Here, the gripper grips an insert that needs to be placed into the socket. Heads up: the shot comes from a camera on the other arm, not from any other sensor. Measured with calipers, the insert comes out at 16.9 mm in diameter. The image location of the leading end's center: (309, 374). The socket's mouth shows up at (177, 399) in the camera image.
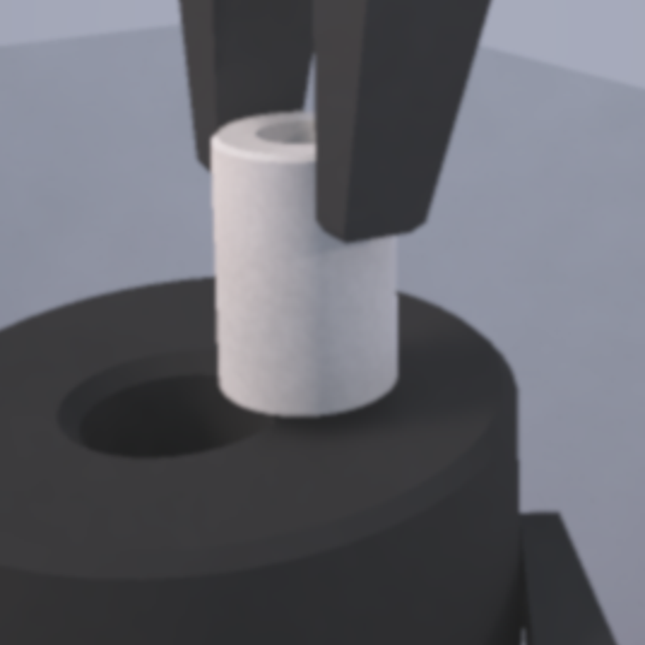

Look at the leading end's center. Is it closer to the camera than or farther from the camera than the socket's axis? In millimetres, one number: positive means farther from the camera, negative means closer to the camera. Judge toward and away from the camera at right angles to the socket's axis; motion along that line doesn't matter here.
-2
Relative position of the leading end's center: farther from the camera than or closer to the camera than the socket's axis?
closer
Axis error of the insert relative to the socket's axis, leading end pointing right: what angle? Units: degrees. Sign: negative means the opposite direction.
-1
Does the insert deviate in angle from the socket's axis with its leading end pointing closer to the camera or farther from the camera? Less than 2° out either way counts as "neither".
neither
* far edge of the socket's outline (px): (179, 358)
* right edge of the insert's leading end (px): (396, 368)
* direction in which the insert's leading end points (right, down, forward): [0.01, 0.98, 0.18]
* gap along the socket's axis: 2 mm
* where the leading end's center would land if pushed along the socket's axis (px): (310, 397)
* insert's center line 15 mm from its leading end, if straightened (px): (301, 224)
